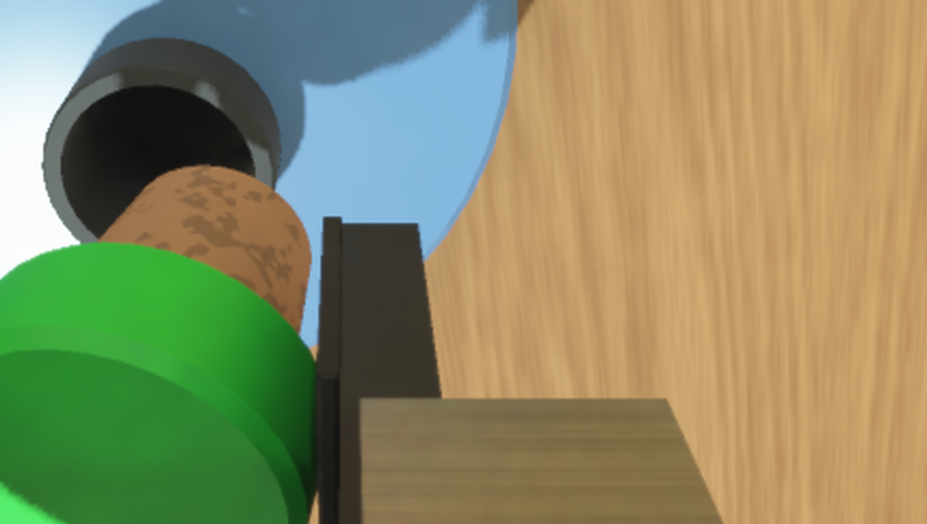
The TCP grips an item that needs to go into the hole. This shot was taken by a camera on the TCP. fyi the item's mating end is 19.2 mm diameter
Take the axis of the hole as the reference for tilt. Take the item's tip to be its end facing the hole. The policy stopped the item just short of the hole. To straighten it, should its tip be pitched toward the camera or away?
Its tip should be pitched away from the camera.
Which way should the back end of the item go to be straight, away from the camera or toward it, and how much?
Toward the camera, 9.5 degrees.
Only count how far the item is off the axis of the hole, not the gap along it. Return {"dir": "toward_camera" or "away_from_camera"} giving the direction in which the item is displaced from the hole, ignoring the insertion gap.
{"dir": "toward_camera"}
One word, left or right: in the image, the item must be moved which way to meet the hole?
left
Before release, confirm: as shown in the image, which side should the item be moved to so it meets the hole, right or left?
Left
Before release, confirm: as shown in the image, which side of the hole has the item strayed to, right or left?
Right
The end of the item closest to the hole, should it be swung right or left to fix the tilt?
It should be swung left.
